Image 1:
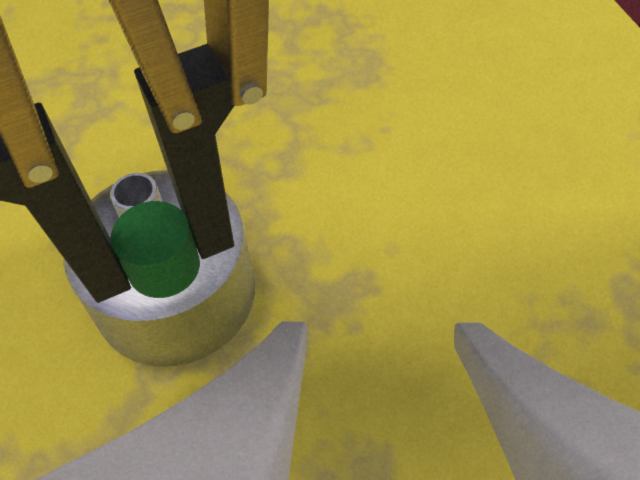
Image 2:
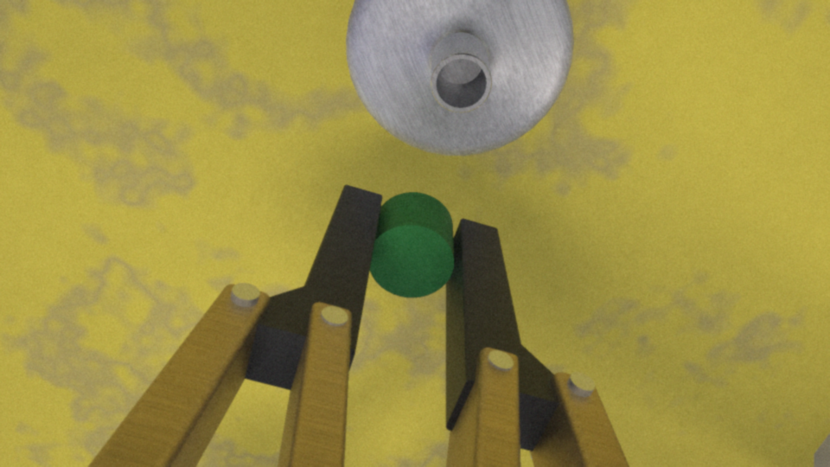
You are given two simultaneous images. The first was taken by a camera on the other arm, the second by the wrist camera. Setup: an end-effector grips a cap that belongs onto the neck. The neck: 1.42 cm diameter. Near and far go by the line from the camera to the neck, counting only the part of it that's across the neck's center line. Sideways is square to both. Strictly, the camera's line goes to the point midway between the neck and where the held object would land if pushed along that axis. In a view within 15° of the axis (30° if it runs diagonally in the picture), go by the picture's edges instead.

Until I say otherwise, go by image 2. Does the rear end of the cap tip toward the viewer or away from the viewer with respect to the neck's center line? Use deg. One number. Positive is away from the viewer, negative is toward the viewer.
0.0
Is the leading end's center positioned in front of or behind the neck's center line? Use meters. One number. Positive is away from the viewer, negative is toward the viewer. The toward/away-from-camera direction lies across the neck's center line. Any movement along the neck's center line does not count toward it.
0.034
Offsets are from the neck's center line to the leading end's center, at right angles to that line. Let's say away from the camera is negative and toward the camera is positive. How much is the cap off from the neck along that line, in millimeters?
-34 mm
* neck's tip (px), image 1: (133, 190)
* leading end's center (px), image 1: (164, 267)
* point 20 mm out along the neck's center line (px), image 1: (115, 146)
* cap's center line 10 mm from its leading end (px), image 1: (155, 246)
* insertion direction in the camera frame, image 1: [0.04, 0.55, 0.83]
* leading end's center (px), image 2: (413, 226)
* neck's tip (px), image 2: (461, 83)
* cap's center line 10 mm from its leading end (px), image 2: (412, 247)
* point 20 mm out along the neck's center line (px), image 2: (463, 114)
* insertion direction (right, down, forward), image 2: [0.03, -0.50, 0.87]
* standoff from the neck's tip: 0.008 m
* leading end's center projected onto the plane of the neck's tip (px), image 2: (414, 211)
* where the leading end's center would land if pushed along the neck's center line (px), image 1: (170, 281)
